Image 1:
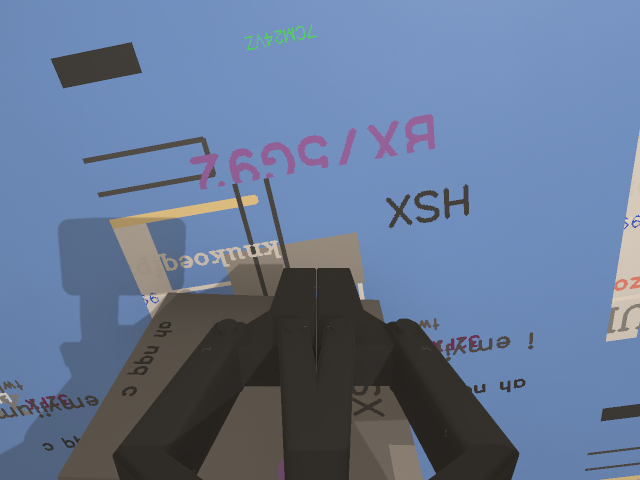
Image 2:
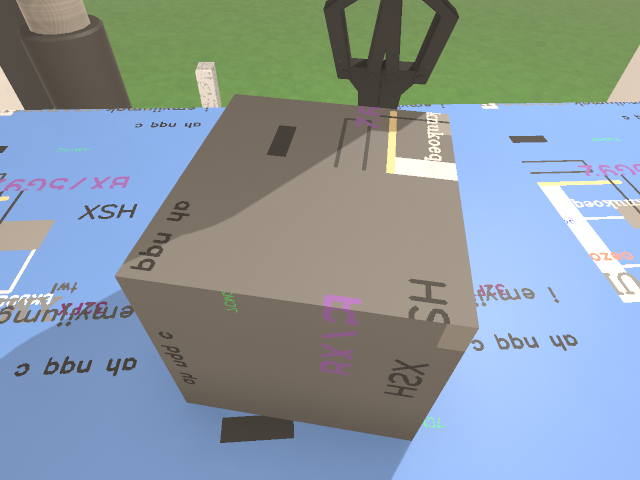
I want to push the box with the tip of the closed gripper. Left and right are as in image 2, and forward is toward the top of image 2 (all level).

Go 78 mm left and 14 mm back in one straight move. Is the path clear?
Yes
